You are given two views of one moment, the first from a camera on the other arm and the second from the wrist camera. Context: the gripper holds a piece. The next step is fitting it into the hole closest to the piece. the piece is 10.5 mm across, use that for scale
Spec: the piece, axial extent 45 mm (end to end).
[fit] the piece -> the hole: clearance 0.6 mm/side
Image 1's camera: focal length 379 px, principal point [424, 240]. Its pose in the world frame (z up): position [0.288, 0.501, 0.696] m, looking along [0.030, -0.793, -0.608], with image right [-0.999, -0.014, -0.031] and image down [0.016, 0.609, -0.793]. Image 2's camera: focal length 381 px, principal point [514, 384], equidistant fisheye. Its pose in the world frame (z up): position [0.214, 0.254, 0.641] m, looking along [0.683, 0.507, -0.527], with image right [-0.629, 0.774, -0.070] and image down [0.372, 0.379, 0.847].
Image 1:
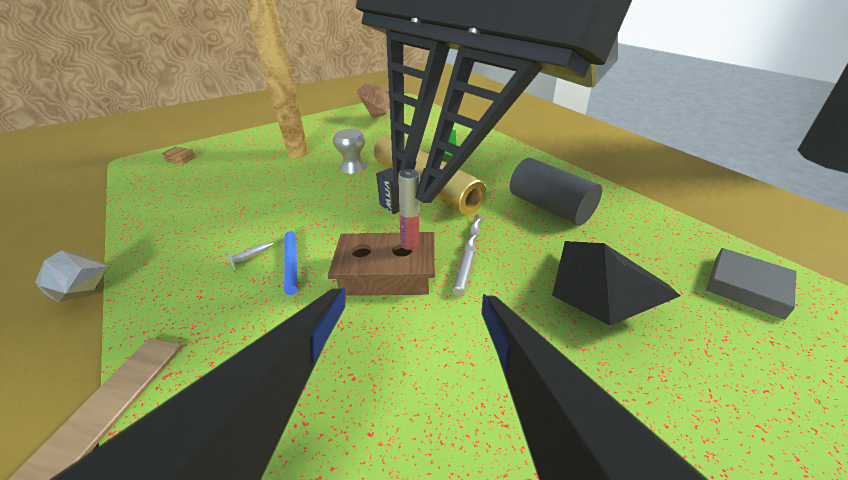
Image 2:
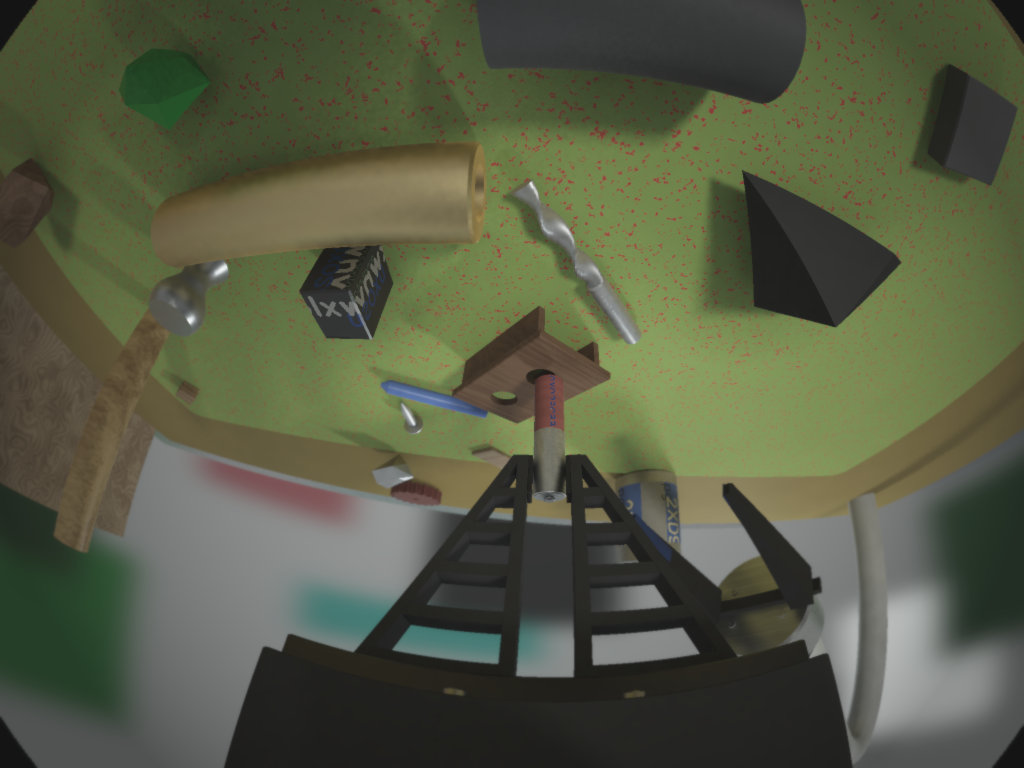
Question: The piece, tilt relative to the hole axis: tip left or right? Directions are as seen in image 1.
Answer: left
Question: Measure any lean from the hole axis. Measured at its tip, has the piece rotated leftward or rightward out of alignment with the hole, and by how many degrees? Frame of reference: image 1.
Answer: Leftward, 3°
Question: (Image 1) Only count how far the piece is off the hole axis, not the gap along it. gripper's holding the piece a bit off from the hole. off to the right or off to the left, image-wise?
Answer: to the right
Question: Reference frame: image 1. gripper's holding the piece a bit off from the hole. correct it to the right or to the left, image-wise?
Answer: to the left
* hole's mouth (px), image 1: [402, 249]
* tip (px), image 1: [409, 244]
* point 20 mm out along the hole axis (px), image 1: [399, 220]
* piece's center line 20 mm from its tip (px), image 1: [409, 214]
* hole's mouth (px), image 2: [541, 377]
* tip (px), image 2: [549, 382]
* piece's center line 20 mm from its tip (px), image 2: [549, 430]
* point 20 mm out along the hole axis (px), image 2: [539, 424]
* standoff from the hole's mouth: 4 mm
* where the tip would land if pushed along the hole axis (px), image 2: [549, 373]
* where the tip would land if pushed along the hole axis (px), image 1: [410, 249]
